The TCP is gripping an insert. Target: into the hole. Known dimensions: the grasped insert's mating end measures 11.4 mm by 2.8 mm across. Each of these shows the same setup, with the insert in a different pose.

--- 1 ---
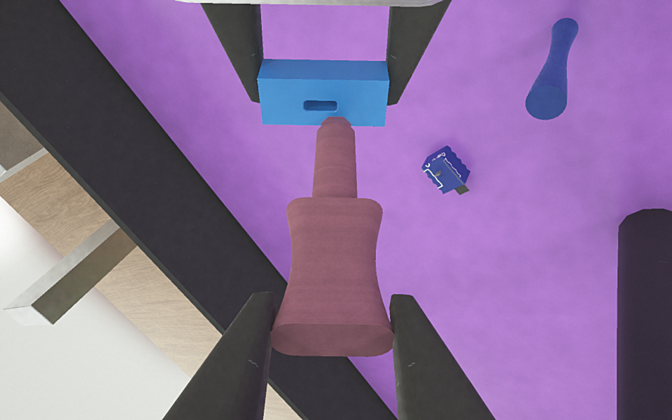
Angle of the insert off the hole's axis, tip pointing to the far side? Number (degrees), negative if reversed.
0.0
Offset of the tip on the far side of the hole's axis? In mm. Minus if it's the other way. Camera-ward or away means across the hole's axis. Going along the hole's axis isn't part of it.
+4.2
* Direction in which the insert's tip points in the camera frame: [0.01, -0.68, 0.73]

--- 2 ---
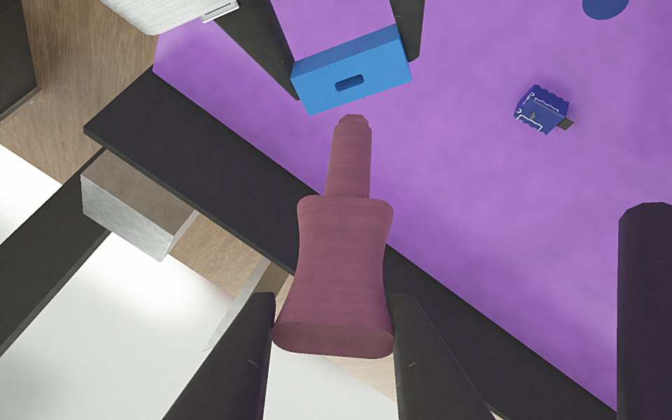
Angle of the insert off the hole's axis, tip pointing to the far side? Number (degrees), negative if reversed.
-0.5
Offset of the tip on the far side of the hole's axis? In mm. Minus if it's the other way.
-0.4
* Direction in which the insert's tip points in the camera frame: [0.08, -0.69, 0.72]

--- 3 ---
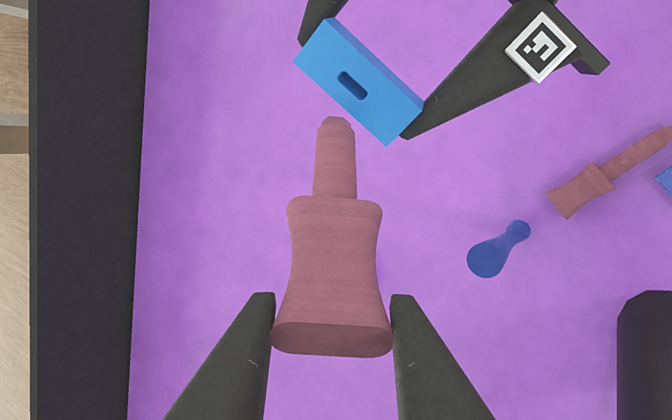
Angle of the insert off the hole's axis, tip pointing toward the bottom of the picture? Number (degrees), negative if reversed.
-17.4
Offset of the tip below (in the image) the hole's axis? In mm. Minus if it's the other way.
+12.2
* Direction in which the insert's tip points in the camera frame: [0.01, -0.68, 0.73]

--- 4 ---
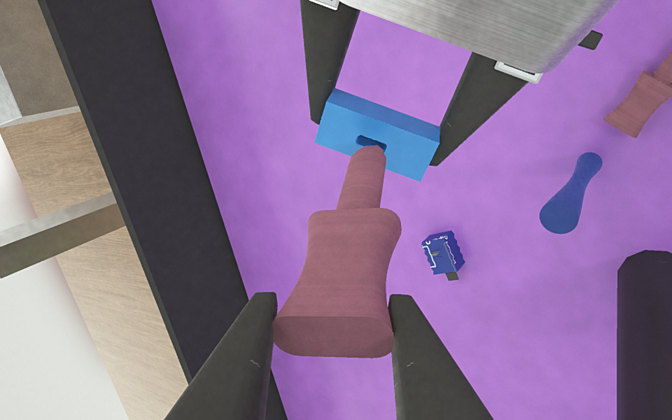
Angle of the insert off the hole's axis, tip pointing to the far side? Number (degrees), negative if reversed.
-0.2
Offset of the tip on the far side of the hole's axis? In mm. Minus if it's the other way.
-1.6
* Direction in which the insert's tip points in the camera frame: [0.16, -0.56, 0.81]

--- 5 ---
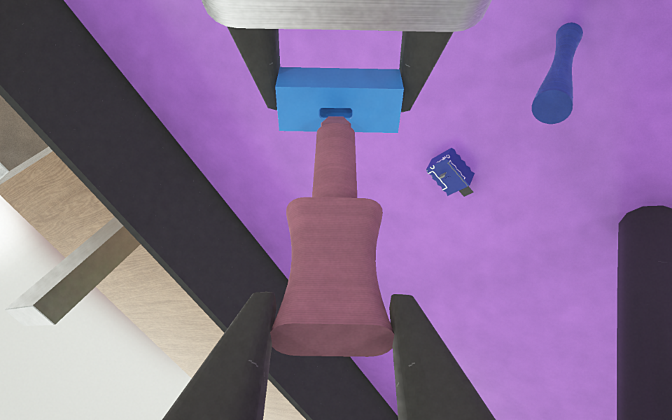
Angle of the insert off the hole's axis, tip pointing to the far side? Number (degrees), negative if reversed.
0.0
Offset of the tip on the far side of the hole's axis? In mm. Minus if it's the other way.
0.0
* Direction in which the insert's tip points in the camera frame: [0.01, -0.68, 0.73]

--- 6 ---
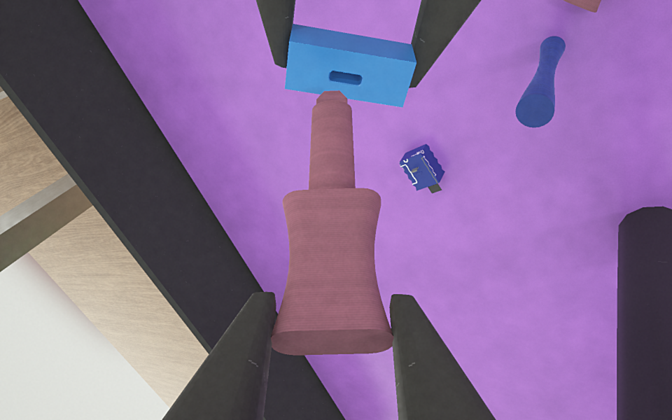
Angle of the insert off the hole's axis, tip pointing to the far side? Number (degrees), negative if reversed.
-6.7
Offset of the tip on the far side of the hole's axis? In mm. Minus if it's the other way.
-0.6
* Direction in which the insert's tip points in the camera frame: [-0.01, -0.77, 0.64]

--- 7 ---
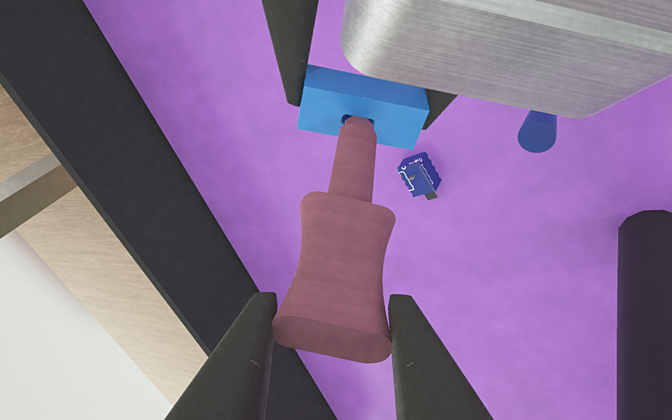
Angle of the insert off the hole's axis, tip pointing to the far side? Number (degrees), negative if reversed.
+3.1
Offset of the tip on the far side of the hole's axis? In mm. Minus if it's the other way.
-2.2
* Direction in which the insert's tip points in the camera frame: [0.11, -0.68, 0.73]

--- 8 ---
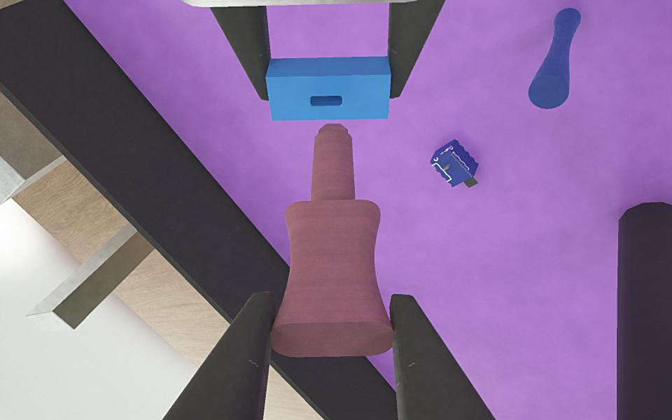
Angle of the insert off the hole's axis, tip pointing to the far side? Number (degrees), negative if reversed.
+2.1
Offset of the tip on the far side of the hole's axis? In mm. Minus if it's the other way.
+4.4
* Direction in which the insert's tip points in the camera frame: [0.00, -0.65, 0.76]
